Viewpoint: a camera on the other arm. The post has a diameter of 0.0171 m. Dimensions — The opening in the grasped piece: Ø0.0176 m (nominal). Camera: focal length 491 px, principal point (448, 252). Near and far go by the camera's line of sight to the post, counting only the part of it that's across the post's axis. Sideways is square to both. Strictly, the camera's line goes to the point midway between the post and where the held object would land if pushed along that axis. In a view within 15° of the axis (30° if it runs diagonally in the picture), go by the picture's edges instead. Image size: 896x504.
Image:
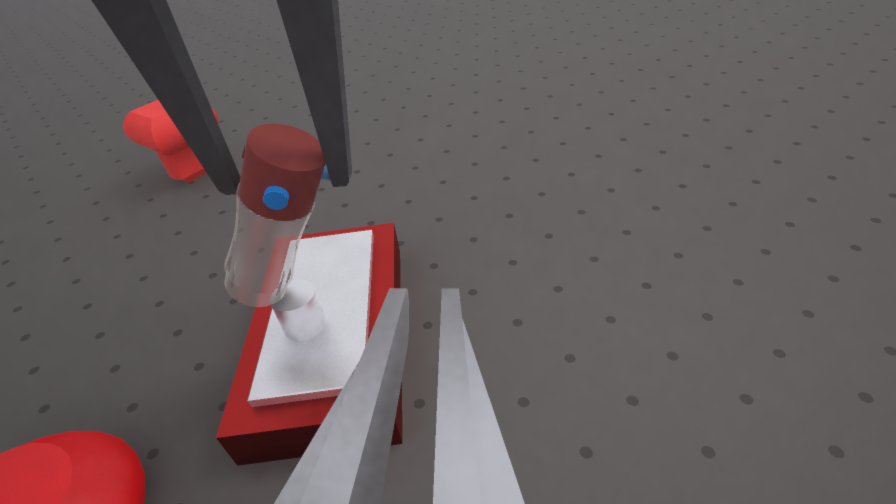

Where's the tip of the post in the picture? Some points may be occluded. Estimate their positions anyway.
(292, 294)
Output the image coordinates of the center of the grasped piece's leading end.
(256, 284)
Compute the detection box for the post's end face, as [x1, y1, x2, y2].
[269, 279, 314, 311]
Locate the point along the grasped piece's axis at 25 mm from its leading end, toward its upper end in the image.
(267, 237)
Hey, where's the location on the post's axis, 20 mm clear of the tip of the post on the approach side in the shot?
(275, 255)
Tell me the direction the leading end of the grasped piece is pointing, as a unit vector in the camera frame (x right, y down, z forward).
[-0.39, 0.69, 0.61]
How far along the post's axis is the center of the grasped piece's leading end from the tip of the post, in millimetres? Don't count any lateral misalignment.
7.0 mm
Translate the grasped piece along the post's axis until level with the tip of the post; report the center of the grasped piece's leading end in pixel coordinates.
(262, 297)
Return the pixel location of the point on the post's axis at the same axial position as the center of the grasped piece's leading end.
(286, 281)
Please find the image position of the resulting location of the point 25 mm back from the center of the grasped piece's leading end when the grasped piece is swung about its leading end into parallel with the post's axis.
(230, 231)
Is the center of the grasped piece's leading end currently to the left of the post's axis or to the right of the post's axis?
left
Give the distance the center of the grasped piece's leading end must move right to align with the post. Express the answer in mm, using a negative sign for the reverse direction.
10.2
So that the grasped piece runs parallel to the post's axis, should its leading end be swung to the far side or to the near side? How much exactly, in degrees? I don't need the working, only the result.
17° to the near side
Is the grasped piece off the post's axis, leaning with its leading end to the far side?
yes
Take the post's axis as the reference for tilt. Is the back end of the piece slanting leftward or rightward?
It slants rightward.
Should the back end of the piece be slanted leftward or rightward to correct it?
It should be slanted leftward.
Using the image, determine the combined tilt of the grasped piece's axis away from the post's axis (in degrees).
29
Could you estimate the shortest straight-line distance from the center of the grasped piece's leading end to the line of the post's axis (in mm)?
11.6
